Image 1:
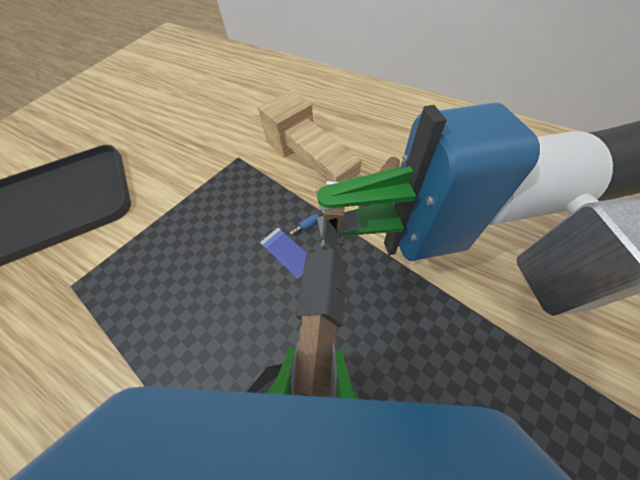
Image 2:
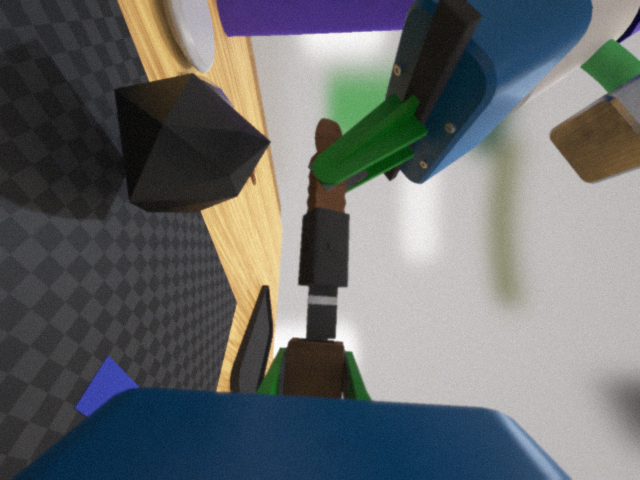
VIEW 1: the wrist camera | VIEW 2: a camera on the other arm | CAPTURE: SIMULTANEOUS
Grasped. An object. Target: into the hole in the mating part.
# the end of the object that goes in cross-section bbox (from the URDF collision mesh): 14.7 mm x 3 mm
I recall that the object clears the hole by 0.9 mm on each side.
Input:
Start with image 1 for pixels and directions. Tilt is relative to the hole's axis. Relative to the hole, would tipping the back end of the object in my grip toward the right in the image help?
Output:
Yes

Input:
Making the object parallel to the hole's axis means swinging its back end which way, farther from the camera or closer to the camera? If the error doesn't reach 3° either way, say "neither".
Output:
neither

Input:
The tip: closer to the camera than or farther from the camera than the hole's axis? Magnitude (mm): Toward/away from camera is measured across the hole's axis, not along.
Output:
Closer, 1 mm

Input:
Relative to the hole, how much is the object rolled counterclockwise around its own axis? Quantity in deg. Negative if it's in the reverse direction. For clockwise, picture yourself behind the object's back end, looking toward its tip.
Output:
31

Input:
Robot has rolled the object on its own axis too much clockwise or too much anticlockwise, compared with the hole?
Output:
anticlockwise

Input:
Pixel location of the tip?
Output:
(330, 226)

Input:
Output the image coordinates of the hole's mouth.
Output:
(332, 227)

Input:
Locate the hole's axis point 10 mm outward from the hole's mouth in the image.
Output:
(331, 241)

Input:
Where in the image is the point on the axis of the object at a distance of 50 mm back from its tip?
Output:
(321, 310)

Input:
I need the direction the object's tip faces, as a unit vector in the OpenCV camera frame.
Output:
[0.11, -0.83, 0.55]

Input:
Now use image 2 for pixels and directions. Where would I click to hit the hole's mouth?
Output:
(316, 340)

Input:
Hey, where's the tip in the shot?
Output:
(319, 339)

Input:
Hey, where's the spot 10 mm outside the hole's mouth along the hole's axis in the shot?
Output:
(318, 316)

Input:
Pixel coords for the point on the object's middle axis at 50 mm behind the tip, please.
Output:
(325, 226)

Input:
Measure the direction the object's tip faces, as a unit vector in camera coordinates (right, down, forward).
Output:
[-0.05, 0.97, -0.24]

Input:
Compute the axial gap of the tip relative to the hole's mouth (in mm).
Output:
1 mm

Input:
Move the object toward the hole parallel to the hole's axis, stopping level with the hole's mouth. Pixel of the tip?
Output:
(319, 340)

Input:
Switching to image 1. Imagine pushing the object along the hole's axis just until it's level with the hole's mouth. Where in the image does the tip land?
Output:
(330, 225)

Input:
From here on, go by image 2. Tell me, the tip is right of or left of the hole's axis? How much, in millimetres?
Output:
Right, 1 mm

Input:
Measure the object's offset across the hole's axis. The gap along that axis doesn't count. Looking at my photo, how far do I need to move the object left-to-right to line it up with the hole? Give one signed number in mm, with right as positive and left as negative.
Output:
-1 mm
